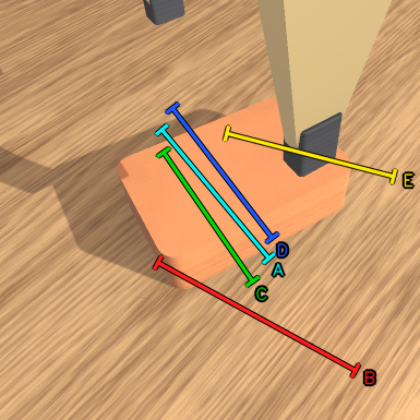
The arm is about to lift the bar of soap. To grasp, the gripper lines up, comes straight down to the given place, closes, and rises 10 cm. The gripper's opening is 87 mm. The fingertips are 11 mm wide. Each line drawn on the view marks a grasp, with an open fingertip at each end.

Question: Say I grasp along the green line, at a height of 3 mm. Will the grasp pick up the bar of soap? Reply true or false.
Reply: true
